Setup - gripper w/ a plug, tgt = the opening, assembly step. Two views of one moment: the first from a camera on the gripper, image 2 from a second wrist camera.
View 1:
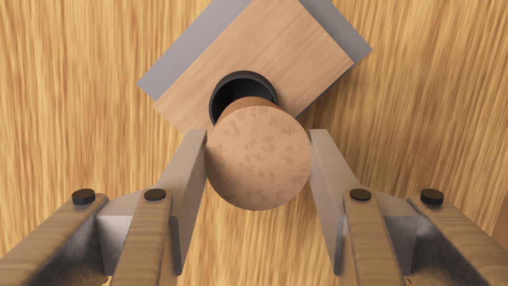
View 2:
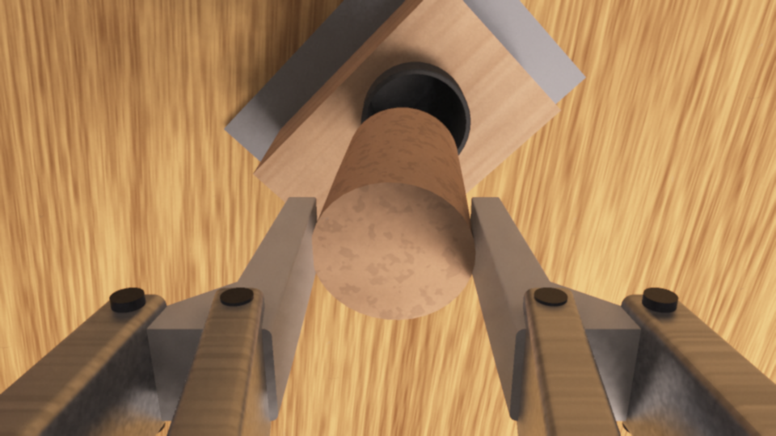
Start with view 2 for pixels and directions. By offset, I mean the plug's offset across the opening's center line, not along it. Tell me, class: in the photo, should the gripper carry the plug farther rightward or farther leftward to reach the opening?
It should carry it farther rightward.

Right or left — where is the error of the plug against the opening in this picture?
Left

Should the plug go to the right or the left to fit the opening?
It should go to the right.

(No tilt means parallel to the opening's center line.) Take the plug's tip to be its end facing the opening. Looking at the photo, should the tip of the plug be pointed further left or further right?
It should be pointed further left.

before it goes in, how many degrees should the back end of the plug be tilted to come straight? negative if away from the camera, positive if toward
+7°

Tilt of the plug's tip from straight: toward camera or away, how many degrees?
Toward, 7°
